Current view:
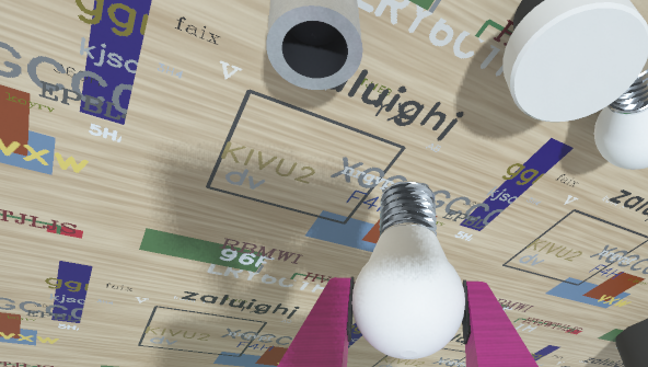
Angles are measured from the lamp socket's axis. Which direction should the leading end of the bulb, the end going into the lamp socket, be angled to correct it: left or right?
left
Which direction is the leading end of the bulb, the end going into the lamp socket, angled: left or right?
right
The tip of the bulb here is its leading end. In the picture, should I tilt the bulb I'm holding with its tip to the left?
Yes
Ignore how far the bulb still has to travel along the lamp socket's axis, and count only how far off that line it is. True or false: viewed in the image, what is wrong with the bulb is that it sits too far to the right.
True
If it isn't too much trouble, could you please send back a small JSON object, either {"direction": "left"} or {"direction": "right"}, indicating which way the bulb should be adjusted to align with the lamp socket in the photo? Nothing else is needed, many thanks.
{"direction": "left"}
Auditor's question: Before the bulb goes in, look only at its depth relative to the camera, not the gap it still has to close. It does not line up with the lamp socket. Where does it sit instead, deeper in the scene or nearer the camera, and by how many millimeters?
Deeper in the scene, 34.9 mm
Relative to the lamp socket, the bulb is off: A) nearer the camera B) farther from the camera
B
